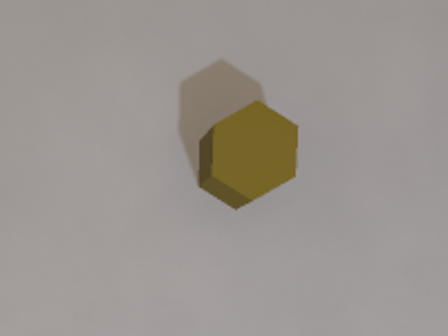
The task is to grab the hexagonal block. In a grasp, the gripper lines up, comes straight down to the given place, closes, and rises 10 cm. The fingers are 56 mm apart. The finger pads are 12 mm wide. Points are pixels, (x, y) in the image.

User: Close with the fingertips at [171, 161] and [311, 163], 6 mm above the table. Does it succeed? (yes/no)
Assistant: yes
